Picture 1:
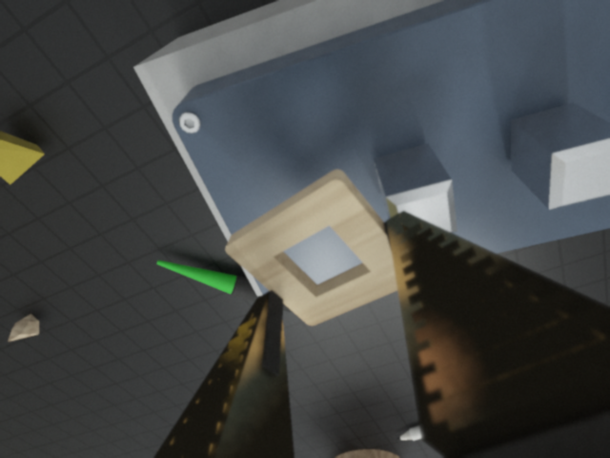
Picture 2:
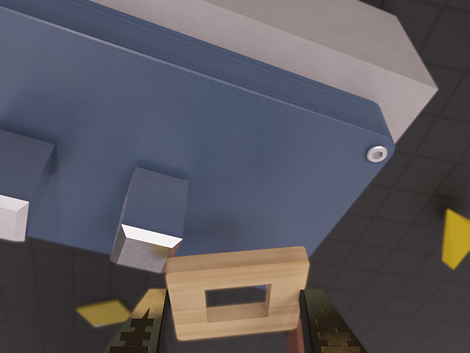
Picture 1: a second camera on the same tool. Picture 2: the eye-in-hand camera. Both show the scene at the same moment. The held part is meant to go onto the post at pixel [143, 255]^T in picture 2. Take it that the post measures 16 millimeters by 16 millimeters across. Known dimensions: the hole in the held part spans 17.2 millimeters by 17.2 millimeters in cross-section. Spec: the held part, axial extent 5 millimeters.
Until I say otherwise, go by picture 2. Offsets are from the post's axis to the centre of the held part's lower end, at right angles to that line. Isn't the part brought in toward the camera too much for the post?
No
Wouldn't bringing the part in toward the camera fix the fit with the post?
Yes
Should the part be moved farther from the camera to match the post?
No
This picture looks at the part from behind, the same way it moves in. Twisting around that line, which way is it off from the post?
Counterclockwise.
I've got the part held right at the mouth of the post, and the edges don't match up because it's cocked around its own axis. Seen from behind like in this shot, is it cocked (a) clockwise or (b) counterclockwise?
b
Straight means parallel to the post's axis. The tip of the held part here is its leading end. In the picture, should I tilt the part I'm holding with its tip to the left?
No
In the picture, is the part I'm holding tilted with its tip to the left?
Yes
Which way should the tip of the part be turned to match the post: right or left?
Right
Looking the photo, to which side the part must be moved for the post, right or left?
Left
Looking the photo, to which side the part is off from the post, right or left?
Right
